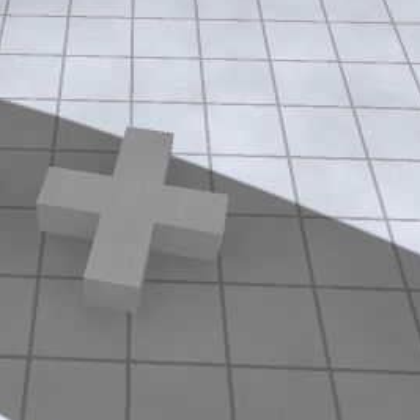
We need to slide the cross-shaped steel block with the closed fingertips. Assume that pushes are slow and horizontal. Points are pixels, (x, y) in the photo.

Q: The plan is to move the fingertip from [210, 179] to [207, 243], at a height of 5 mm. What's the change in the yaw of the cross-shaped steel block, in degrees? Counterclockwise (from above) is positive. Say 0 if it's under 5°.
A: -29

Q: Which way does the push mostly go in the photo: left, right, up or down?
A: down
